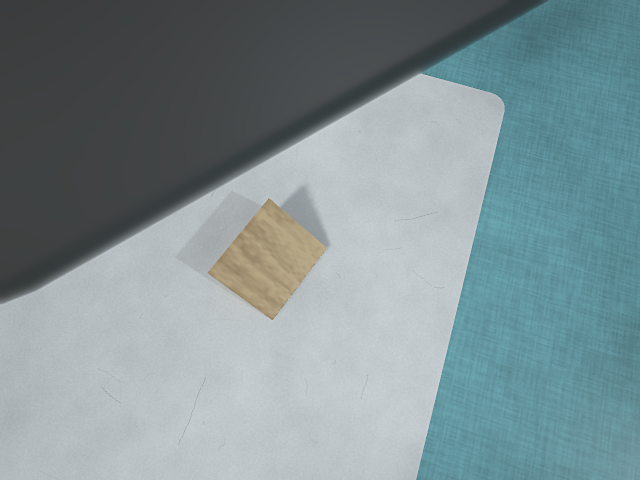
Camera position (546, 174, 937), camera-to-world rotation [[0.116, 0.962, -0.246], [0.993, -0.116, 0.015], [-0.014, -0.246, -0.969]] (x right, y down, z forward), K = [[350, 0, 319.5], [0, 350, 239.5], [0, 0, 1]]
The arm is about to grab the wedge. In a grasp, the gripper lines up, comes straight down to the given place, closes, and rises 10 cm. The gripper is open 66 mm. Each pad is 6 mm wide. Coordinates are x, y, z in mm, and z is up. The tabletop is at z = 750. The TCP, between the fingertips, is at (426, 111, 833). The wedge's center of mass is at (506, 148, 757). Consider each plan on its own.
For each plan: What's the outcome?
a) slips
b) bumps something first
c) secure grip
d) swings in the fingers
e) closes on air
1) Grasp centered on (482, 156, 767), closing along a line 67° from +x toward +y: a
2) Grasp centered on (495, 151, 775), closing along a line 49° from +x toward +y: e
